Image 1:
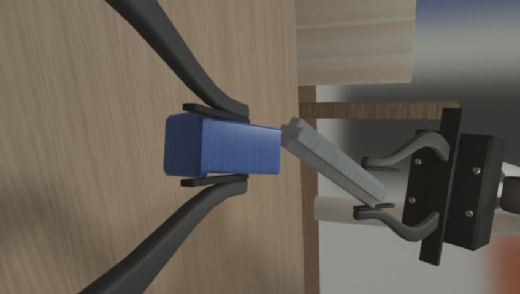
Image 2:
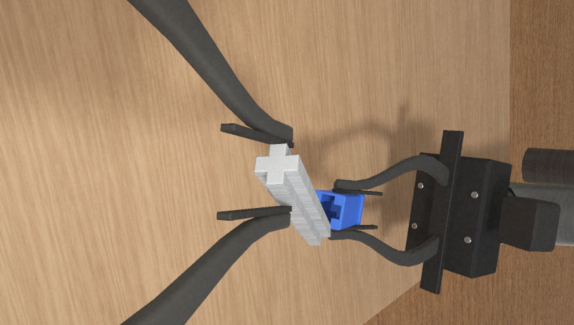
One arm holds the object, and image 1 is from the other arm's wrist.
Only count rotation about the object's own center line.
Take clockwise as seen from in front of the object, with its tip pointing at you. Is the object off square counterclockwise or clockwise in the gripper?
Clockwise
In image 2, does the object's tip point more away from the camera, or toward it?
Away
